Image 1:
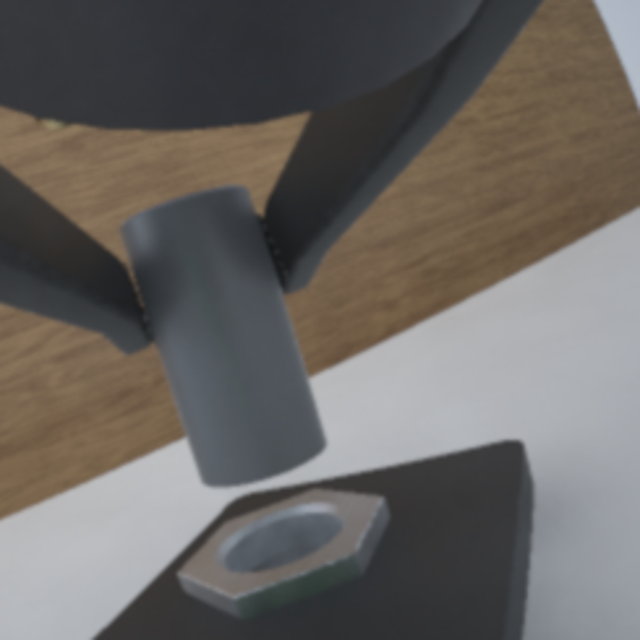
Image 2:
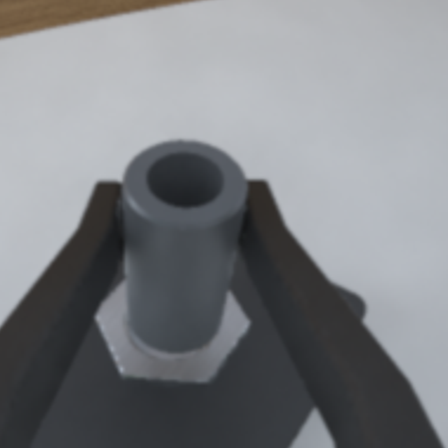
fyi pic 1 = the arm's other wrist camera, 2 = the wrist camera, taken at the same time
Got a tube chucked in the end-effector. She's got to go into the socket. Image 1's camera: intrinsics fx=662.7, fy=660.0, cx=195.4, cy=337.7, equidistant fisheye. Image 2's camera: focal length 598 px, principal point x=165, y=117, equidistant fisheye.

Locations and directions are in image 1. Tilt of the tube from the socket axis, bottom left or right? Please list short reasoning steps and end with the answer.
Bottom at x=263, y=460
50 mm back along its center line: x=204, y=274
If it were straight, that would be at x=194, y=277
The difference has a component of 10.2 px right
At about 4.01 px/mm, that's 10.2 / 4.01 = 2.5 mm
Its tail end leans asin(2.5 / 50) = 3° that way, so its bottom points left
Final answer: Left
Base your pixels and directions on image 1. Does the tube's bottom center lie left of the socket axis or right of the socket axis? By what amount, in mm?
2.9 mm right
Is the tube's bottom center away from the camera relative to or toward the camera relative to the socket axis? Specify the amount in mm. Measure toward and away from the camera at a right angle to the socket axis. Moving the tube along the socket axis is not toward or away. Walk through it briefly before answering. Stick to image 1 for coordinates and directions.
Image 1: bottom at x=263, y=460, socket at x=280, y=536
Image 2: bottom at x=175, y=312, socket at x=171, y=318
Let g be the gap along the axis, d the offset away from image 1's camera, and s the offset to the right in image 1
s ≈ 2.9 mm
In image 1 it looks 19.9 mm out along the axis: 0.92 g + 0.39 d = 19.9
In image 2 it looks 2.1 mm out along the axis: 0.51 g + 0.85 d - 0.09 s = 2.1
Solving: g = 27.4 mm, d = -13.7 mm
Final answer: 13.7 mm toward
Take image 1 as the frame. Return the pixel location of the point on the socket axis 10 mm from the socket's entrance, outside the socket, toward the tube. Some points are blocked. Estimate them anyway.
x=269, y=506
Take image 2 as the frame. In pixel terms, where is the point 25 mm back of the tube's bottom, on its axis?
x=178, y=271
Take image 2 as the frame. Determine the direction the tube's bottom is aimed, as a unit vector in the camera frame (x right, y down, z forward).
[-0.03, 0.77, 0.64]
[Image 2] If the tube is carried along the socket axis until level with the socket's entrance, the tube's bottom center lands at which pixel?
x=175, y=347
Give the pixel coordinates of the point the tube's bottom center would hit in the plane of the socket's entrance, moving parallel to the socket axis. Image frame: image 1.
x=297, y=550
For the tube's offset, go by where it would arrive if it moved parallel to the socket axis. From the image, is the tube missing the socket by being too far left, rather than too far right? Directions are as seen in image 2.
No
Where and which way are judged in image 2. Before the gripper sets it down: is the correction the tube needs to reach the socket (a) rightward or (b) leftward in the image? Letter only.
b
